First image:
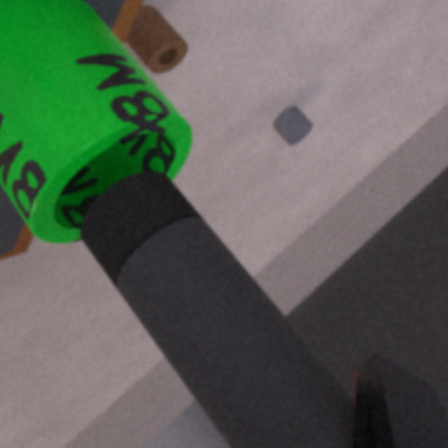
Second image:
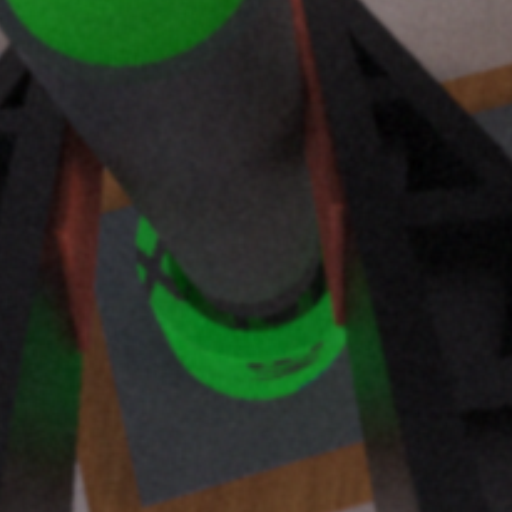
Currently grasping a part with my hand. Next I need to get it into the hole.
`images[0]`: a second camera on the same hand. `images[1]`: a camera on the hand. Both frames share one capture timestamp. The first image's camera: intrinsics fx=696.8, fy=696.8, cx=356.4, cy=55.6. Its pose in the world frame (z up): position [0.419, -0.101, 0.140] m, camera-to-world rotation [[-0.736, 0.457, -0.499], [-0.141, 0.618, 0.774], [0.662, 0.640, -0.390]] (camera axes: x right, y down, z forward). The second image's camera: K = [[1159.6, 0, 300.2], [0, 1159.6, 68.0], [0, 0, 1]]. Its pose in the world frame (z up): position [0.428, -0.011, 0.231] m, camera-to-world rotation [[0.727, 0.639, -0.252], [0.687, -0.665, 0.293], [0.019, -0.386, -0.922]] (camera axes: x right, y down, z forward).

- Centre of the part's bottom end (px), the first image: x=124, y=205
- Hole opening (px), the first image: x=118, y=181
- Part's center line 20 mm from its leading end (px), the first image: x=190, y=291
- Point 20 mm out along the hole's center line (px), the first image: x=181, y=266
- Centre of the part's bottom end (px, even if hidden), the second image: x=254, y=251
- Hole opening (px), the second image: x=254, y=242
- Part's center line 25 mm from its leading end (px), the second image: x=236, y=207
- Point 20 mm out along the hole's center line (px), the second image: x=251, y=200
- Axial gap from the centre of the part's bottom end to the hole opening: 5 mm
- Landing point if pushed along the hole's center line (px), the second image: x=254, y=261
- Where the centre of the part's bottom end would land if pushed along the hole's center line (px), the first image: x=107, y=182

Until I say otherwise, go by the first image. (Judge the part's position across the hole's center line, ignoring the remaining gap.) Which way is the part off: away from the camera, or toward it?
toward

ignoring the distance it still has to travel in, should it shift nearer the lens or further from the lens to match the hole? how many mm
further from the lens, 2 mm

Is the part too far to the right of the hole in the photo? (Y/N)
N

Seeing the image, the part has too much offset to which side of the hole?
The left

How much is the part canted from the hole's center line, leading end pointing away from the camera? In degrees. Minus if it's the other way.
+4

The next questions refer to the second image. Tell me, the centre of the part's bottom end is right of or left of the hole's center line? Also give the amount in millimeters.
0 mm
